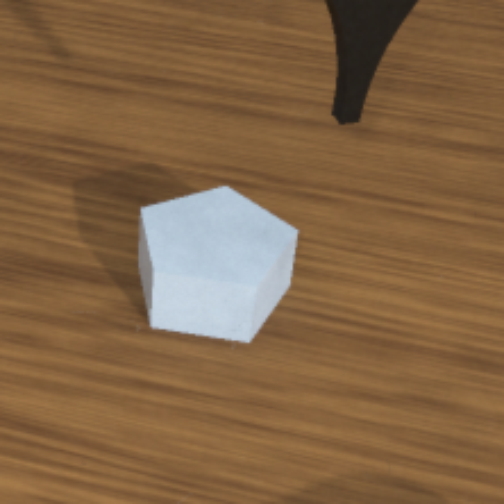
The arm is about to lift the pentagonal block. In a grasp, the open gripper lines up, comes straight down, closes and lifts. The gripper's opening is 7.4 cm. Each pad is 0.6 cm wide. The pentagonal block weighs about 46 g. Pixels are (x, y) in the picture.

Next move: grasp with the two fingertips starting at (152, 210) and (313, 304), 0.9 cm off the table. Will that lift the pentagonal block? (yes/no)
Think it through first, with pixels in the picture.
Way in: clear.
The fingers overlap it by 1.6 cm from their tips.
Width at the pads: 4.3 cm
Once gripped, the pads press on it about 20° from head-on.
Weight: about 46 g
Center of mass: (212, 263), 1.1 cm horizontally from the middle of where it's gripped
The pads can hold that.
Answer: yes
